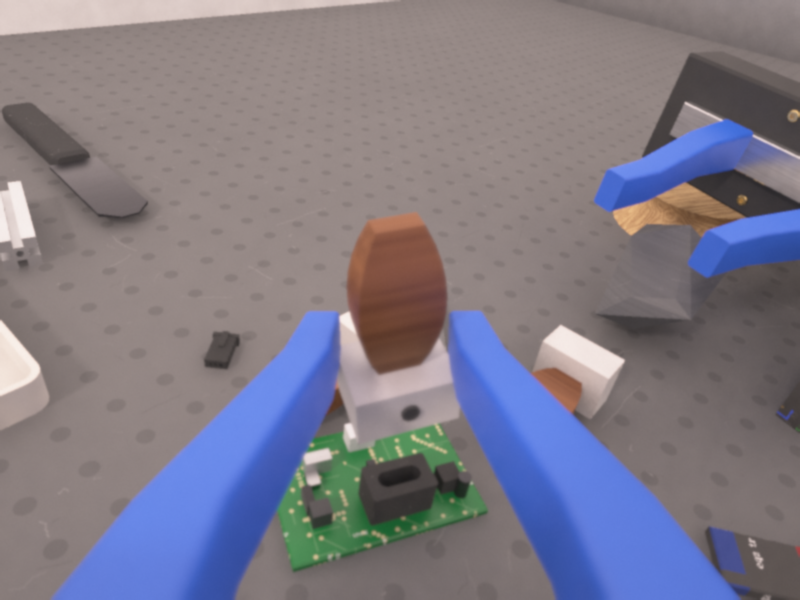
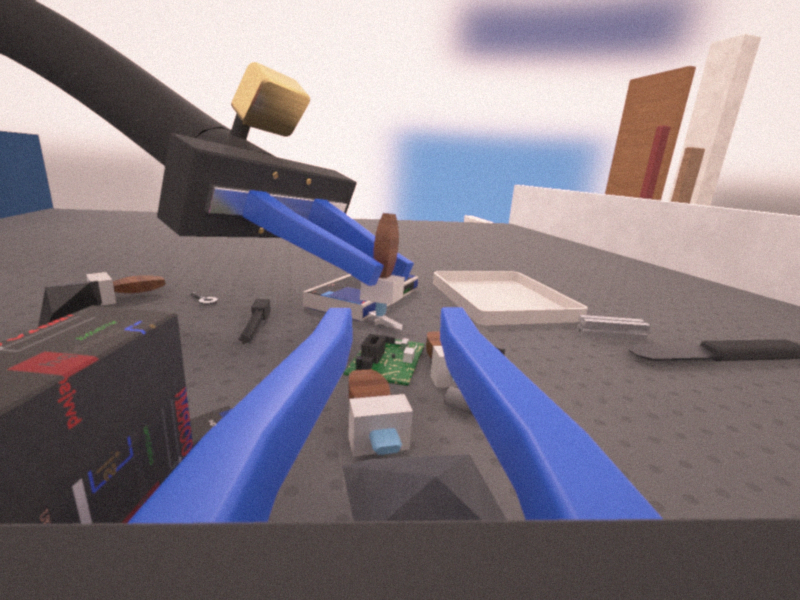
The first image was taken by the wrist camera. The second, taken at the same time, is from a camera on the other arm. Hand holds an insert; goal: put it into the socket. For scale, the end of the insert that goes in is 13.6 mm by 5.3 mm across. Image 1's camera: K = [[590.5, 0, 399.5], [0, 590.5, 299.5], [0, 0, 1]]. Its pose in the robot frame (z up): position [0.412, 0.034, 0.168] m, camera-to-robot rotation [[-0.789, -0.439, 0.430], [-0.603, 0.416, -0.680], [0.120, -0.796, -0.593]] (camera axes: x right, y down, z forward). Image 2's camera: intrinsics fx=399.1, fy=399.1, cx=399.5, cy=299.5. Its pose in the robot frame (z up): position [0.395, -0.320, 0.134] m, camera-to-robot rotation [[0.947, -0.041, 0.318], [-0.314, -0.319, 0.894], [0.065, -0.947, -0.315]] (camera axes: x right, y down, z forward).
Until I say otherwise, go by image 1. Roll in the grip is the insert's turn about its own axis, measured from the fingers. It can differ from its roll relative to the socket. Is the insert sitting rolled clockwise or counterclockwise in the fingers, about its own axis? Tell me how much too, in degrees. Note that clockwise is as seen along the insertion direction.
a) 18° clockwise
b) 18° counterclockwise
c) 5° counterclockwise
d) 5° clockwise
b

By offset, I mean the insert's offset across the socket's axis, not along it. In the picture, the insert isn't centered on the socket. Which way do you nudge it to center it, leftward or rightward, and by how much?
Rightward, 3.5 mm

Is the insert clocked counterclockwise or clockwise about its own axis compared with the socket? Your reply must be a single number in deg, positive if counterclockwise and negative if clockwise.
-3

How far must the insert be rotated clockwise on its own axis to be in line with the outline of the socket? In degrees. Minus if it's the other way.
-3

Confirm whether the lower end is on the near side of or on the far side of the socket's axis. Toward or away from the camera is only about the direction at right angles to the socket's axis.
Far side

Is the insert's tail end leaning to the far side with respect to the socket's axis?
No
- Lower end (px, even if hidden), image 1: (396,427)
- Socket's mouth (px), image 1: (399,475)
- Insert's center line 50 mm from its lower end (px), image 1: (396,294)
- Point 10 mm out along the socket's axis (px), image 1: (403,455)
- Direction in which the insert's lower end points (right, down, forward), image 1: [0.00, 0.77, 0.63]
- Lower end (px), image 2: (380,314)
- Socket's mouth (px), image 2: (373,340)
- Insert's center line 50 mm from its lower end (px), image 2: (386,243)
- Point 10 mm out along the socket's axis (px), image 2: (374,327)
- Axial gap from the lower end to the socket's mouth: 19.3 mm
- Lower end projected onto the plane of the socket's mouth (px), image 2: (379,339)
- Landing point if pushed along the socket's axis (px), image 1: (389,468)
